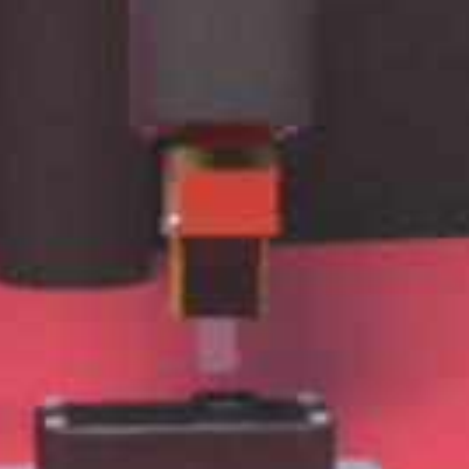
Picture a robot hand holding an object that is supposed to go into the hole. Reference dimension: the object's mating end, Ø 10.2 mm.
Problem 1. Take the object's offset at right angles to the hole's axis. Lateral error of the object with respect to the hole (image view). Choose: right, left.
Left
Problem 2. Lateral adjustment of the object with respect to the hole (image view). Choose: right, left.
Right
